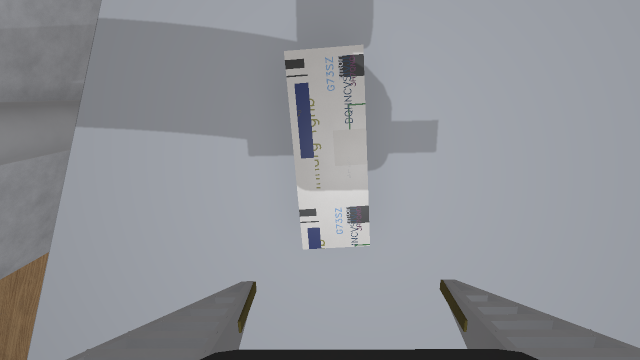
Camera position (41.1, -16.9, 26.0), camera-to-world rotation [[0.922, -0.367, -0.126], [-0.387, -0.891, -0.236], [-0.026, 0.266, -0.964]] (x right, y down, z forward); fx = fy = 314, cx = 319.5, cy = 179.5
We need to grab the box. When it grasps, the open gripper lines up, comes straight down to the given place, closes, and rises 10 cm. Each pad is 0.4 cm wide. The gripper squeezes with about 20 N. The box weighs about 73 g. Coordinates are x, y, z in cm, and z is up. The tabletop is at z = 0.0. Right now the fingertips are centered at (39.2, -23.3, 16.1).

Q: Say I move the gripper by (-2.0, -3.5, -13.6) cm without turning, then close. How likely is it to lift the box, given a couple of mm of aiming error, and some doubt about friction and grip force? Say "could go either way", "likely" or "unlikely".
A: likely

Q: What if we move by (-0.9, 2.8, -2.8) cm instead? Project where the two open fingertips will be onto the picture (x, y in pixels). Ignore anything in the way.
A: (224, 201) and (377, 198)

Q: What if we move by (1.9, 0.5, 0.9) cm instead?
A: (296, 271) and (503, 269)
